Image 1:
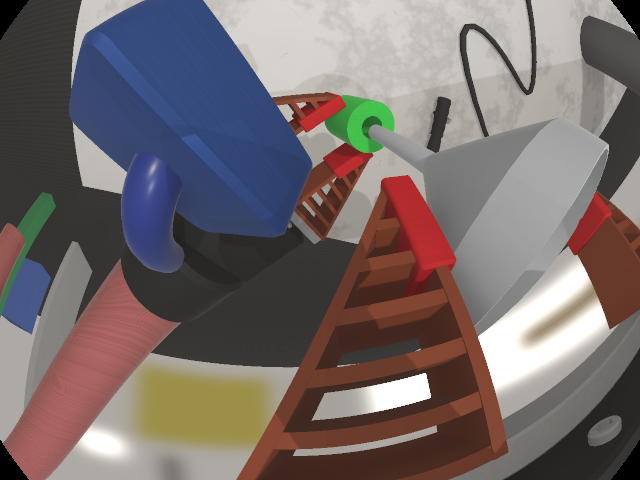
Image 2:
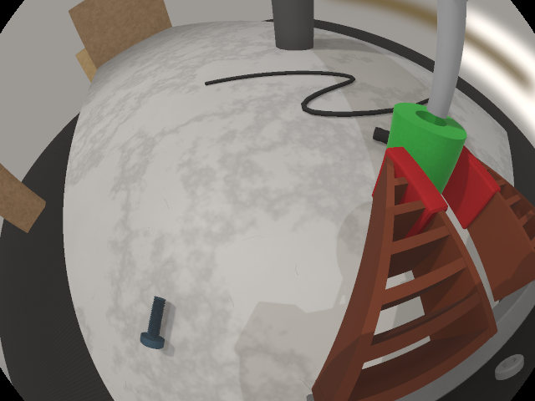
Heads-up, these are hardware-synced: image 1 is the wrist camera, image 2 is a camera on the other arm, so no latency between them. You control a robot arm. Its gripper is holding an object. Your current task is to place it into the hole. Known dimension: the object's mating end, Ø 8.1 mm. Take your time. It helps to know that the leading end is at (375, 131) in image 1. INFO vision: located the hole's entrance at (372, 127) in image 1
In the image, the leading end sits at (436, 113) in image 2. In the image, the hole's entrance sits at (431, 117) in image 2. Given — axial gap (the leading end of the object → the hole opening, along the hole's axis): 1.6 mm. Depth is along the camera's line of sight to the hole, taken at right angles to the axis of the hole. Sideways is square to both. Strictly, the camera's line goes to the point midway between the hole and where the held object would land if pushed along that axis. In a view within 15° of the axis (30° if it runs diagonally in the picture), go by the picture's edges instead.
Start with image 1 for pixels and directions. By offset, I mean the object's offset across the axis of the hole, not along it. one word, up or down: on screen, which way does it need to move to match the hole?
up
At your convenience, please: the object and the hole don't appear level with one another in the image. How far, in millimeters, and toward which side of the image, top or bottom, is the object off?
Toward the bottom, 1 mm
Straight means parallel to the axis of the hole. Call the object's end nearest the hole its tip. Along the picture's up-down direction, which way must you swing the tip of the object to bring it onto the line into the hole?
Downward
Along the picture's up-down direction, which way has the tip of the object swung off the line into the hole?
Upward
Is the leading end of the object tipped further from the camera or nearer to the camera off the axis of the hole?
nearer
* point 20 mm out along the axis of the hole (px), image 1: (400, 140)
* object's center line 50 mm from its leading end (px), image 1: (467, 190)
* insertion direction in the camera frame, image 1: [-0.33, -0.60, 0.73]
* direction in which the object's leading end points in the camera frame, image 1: [-0.34, -0.63, 0.70]
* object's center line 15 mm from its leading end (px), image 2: (447, 63)
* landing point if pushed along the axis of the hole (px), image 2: (435, 118)
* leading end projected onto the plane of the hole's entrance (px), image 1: (373, 130)
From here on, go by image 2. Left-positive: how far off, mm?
-1 mm
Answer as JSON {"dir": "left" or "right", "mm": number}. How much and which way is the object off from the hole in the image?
{"dir": "right", "mm": 1}
